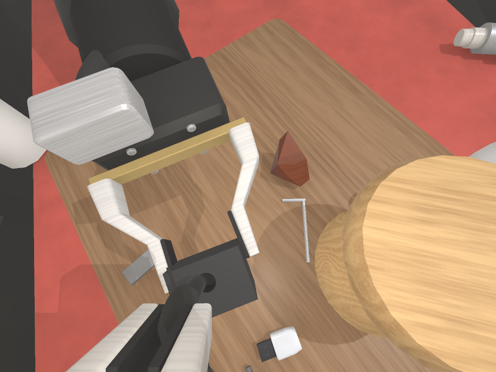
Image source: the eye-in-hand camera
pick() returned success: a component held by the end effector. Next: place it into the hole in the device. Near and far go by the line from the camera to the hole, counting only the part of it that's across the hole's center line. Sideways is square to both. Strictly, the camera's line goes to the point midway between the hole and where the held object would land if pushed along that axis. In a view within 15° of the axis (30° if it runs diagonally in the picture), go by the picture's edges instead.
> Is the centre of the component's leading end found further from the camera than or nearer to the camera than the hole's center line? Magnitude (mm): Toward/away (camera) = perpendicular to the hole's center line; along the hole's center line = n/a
nearer, 1 mm
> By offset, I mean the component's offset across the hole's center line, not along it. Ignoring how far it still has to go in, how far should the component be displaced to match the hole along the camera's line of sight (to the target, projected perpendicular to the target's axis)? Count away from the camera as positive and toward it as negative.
+1 mm
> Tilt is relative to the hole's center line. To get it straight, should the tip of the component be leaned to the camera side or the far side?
Lean it 4° to the far side.
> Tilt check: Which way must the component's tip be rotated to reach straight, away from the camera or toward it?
The tip must be rotated 4° away from the camera.
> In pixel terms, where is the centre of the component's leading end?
(196, 283)
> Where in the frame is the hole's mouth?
(206, 282)
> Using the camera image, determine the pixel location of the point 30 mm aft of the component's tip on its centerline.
(172, 324)
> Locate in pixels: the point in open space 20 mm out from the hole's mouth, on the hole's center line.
(197, 300)
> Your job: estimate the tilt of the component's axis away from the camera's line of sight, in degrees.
23°
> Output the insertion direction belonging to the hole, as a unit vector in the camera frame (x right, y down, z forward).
[-0.03, 0.08, 1.00]
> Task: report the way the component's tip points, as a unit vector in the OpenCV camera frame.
[0.01, 0.03, 1.00]
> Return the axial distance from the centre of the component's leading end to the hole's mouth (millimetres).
9 mm
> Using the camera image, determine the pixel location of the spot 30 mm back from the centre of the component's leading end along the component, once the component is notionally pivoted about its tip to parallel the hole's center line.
(176, 318)
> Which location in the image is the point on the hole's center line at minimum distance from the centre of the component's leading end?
(202, 290)
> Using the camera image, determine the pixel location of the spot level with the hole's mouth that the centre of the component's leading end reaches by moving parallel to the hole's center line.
(200, 276)
